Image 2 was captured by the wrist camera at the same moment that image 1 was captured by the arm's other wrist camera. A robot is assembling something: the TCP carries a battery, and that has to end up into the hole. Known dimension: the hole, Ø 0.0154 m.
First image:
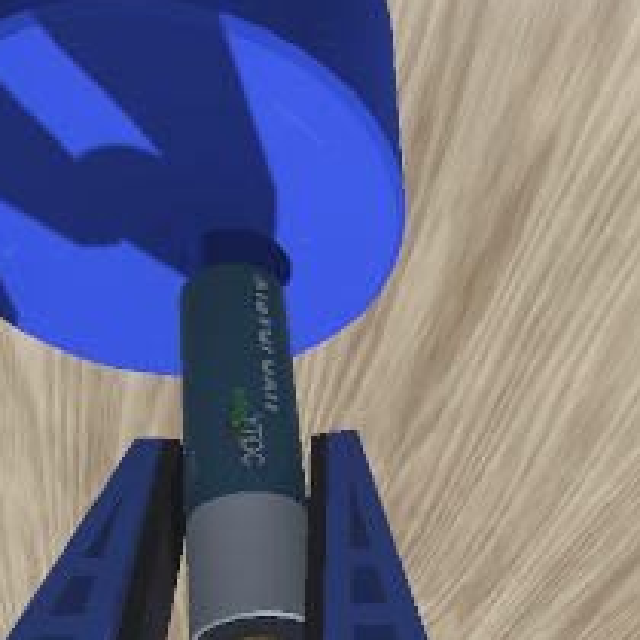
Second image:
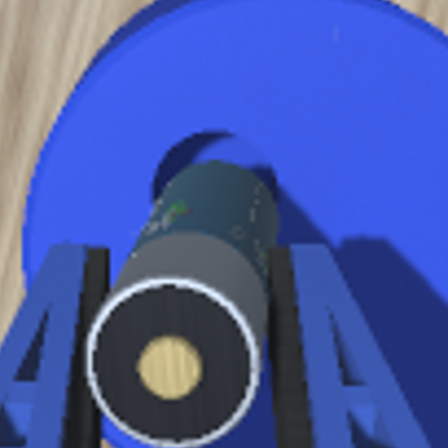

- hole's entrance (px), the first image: (236, 268)
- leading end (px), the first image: (232, 298)
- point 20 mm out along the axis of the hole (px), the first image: (230, 380)
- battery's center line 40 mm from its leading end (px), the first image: (250, 560)
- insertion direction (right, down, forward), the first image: [-0.03, -0.83, 0.55]
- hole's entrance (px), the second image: (215, 193)
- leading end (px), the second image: (217, 220)
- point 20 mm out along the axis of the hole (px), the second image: (218, 234)
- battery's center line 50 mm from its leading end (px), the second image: (171, 364)
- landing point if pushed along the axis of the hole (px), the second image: (215, 206)
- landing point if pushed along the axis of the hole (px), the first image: (234, 260)
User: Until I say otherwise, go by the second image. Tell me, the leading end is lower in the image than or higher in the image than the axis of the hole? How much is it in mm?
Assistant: lower, 1.6 mm
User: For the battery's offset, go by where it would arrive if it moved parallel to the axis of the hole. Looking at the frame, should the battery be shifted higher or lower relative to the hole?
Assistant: Higher
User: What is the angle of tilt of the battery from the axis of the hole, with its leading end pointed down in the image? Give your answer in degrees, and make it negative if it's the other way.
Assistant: 0
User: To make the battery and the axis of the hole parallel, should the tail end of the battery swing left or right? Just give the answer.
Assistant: right
